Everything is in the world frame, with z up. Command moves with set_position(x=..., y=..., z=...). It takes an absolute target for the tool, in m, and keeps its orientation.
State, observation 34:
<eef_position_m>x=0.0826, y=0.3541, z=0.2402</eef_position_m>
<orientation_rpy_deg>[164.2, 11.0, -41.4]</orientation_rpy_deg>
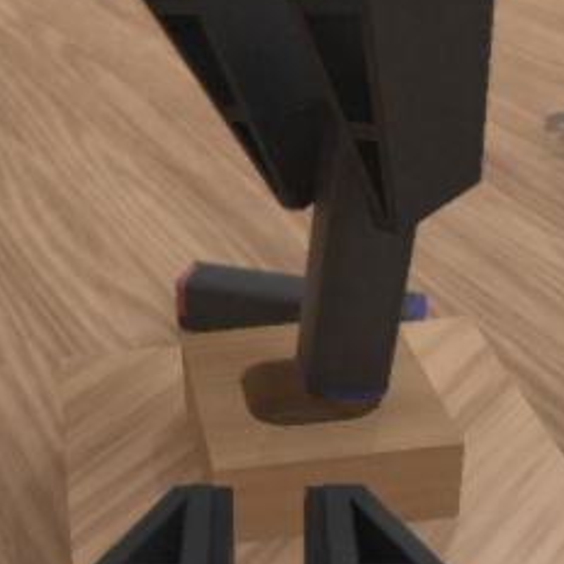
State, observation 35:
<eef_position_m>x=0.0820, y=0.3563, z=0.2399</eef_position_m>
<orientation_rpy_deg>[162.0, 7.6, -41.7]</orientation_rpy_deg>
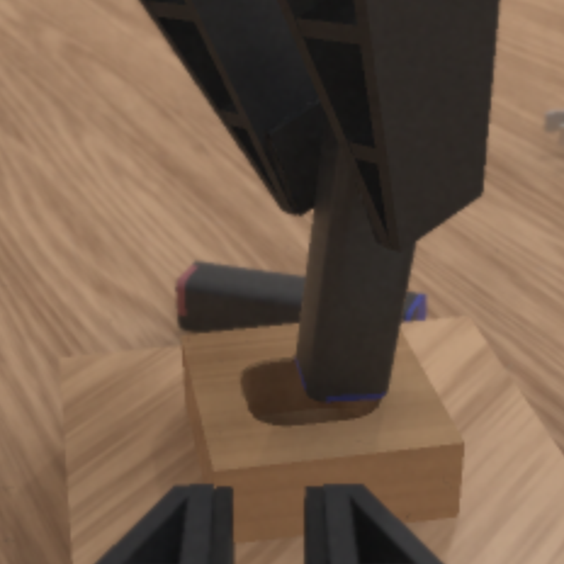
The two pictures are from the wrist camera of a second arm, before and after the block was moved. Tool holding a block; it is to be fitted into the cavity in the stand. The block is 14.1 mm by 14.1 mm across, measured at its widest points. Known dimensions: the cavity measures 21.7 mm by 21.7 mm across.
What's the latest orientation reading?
[162.0, 7.6, -41.7]
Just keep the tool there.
set_position(x=0.0820, y=0.3563, z=0.2399)
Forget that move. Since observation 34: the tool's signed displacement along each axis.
x=-0.0006, y=0.0022, z=-0.0003
